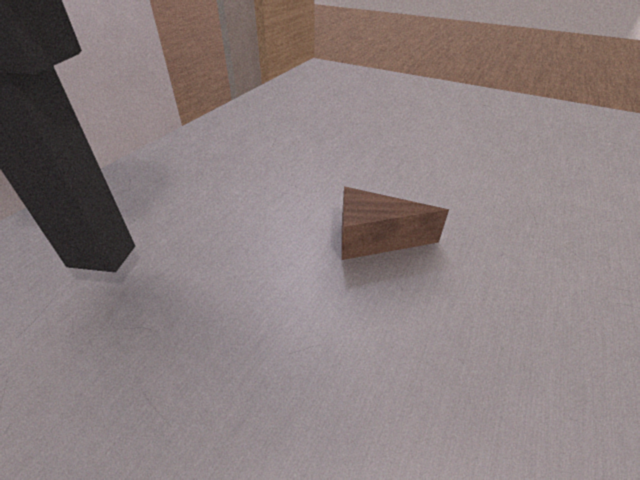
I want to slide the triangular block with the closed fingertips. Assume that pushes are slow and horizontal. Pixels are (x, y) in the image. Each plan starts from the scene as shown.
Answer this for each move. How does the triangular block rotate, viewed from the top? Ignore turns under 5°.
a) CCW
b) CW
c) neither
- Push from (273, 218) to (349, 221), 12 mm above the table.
c
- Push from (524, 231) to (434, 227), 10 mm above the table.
c
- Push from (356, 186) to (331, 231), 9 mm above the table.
a
